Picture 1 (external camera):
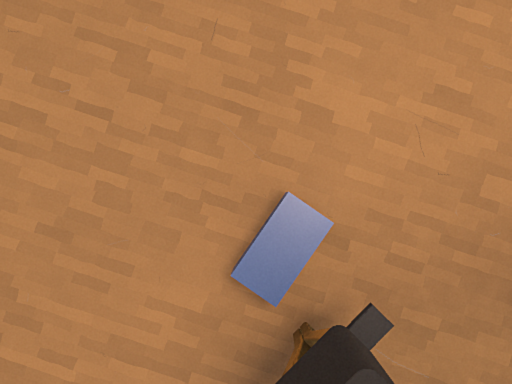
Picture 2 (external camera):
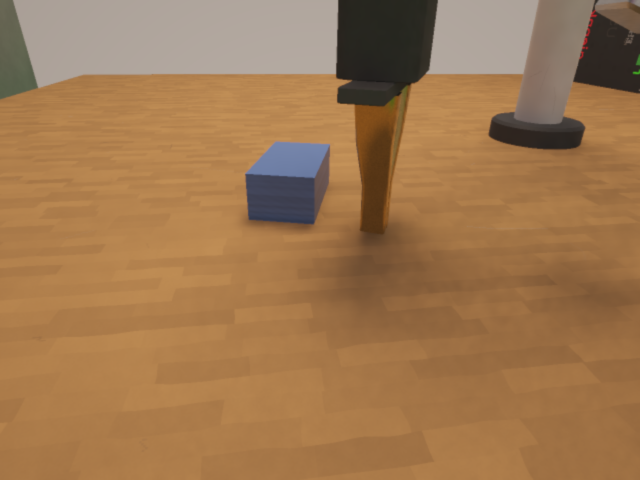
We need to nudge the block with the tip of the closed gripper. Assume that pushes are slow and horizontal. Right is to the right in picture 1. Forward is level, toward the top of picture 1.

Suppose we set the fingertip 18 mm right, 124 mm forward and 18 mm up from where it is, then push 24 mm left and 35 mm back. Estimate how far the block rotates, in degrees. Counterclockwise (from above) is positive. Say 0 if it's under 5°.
0
